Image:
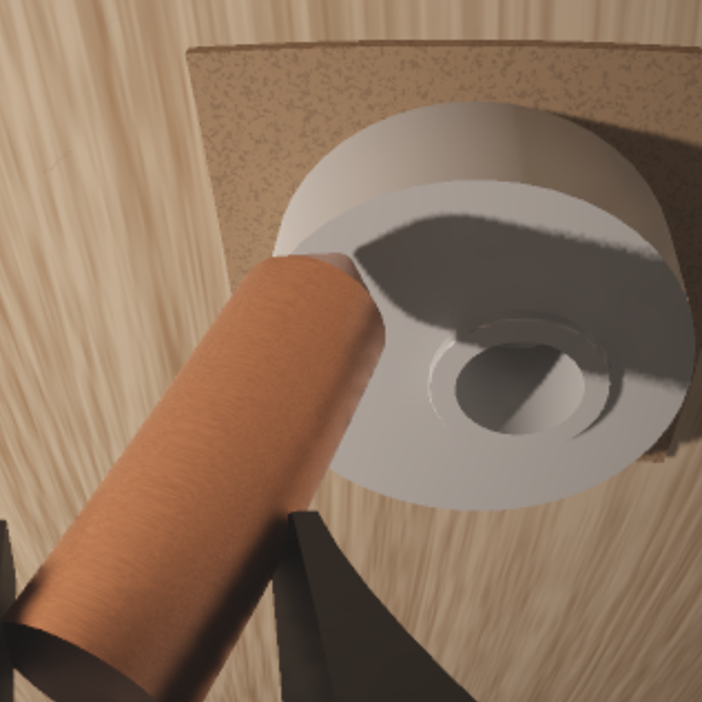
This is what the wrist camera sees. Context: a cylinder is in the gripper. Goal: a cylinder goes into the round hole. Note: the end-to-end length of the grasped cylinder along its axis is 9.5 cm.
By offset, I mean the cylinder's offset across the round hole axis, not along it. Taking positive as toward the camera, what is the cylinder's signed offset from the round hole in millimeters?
+33.1 mm
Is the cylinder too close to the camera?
Yes.
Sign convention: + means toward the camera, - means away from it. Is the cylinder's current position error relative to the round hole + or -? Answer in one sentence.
The error is +.
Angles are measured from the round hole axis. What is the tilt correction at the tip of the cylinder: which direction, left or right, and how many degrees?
Left, 12°
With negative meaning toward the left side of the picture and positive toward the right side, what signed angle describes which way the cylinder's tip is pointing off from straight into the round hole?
+12°
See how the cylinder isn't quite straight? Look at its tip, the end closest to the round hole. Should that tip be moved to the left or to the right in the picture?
Left
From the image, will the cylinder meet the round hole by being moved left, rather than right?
No
